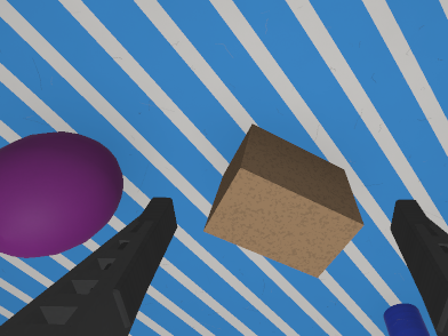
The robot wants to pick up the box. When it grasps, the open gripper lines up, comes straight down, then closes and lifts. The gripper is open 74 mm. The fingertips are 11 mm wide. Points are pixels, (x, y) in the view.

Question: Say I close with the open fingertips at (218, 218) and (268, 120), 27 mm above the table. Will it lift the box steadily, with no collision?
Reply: Yes.
